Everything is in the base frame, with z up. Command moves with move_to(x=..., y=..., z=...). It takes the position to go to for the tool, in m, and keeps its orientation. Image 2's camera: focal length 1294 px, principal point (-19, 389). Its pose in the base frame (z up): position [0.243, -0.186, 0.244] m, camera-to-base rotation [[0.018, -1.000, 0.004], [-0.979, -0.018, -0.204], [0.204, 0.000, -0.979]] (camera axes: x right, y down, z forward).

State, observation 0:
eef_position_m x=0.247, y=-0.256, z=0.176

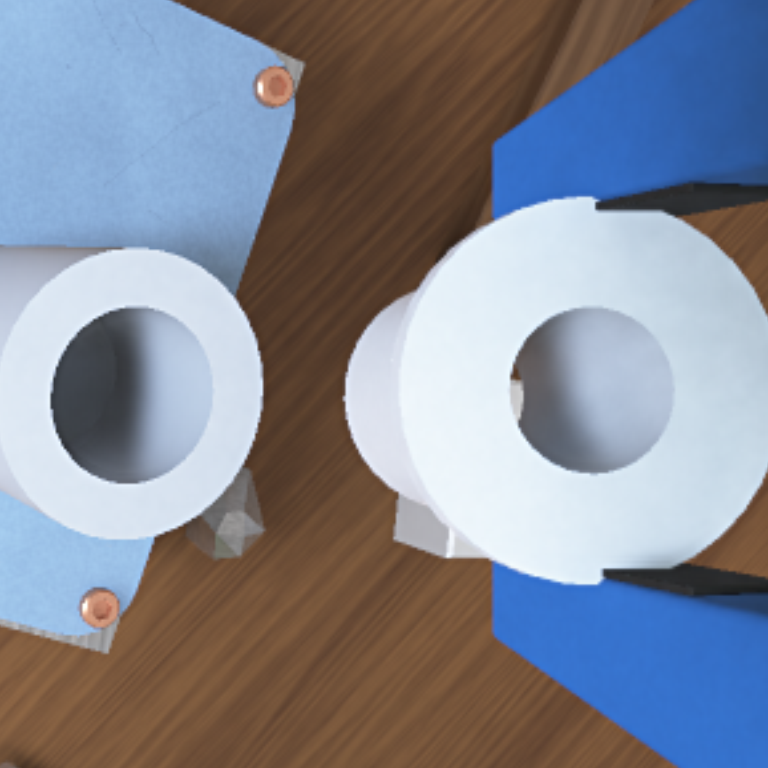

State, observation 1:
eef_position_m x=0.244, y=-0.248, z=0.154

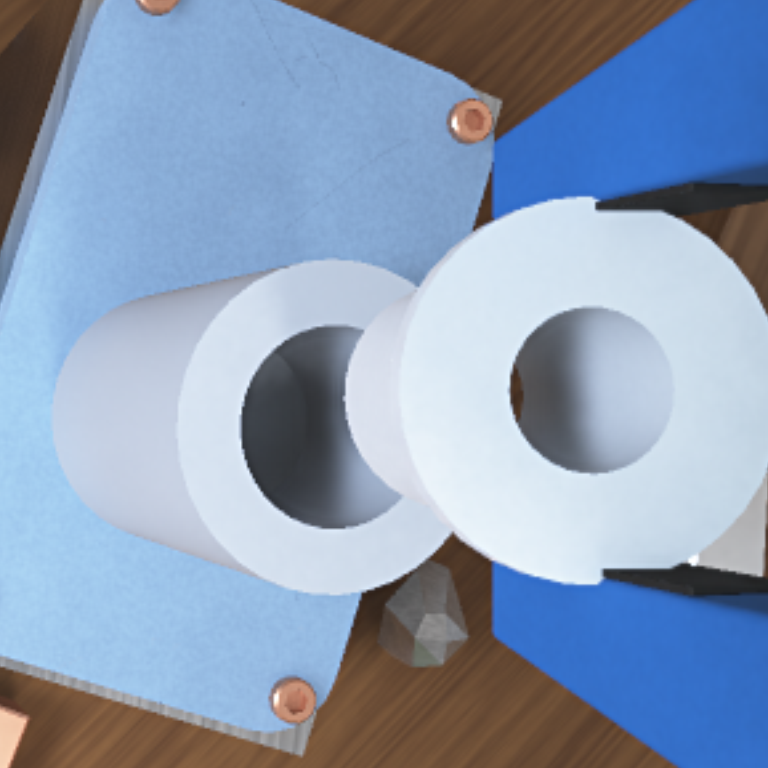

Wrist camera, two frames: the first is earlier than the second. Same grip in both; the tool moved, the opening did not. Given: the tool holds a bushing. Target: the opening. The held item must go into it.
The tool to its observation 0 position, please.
move_to(x=0.247, y=-0.256, z=0.176)

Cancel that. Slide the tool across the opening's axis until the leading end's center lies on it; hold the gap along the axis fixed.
move_to(x=0.241, y=-0.245, z=0.154)

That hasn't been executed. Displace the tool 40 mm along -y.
move_to(x=0.244, y=-0.288, z=0.154)
